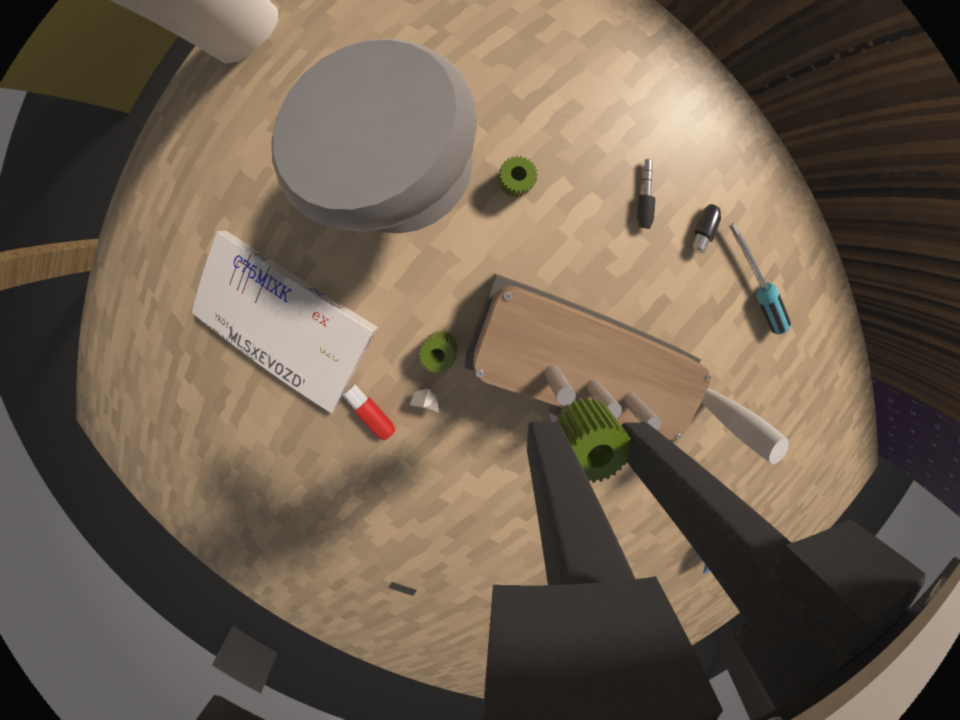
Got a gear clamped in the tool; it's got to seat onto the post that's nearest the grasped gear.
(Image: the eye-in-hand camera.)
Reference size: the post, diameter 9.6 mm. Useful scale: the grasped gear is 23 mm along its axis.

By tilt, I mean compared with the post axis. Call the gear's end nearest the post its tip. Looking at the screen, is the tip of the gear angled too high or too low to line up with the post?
Too high
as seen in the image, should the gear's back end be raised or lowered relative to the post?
it should be raised.
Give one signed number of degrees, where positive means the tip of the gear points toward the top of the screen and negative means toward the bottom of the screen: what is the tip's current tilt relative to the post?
2.3
